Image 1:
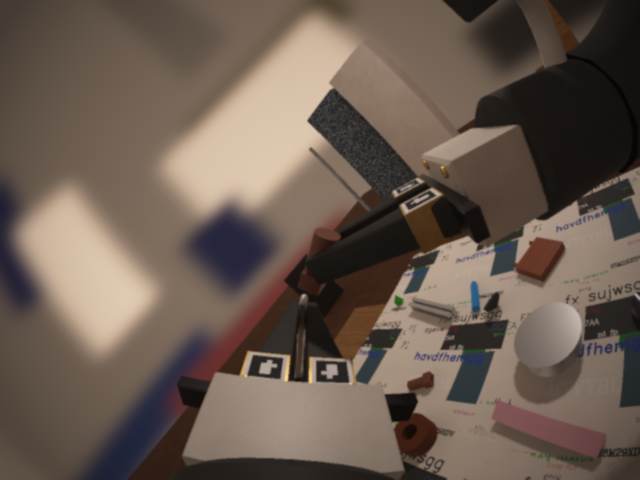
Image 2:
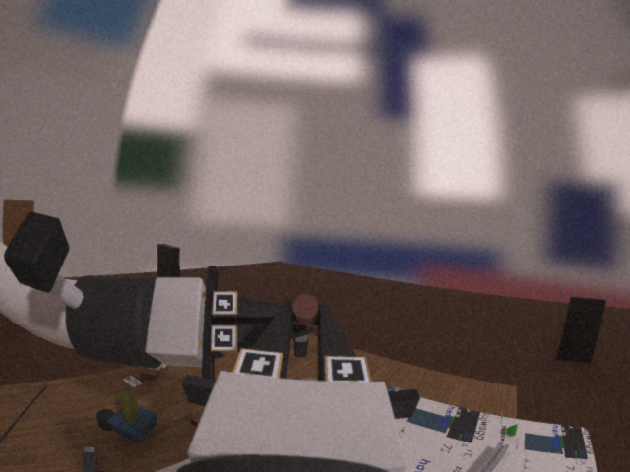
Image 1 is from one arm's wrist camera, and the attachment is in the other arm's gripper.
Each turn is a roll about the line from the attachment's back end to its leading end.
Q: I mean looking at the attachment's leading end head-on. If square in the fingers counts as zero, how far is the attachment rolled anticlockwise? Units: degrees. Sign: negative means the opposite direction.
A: 9

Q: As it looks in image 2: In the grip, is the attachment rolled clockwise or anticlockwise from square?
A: Clockwise

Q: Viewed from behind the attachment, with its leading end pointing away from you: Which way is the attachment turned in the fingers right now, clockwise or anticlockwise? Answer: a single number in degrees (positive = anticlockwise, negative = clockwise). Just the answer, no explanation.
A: -9
